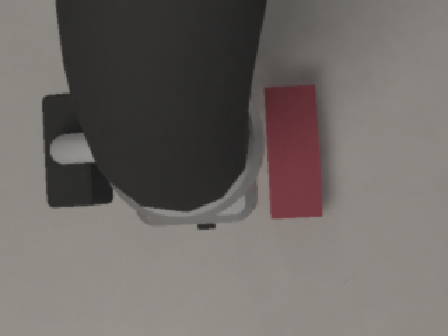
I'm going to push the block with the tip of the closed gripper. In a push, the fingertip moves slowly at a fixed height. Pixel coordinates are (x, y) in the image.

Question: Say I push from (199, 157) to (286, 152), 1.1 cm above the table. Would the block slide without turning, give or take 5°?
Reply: Yes
